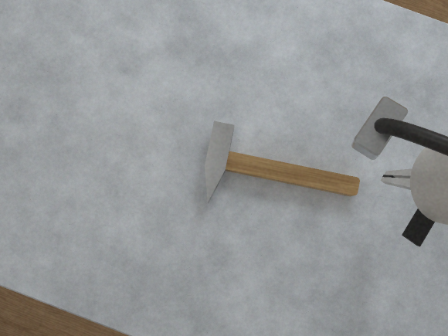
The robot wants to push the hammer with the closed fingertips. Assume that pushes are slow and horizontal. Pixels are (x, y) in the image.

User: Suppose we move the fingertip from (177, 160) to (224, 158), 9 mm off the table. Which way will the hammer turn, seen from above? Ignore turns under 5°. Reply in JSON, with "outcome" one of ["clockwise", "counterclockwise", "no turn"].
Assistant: {"outcome": "no turn"}
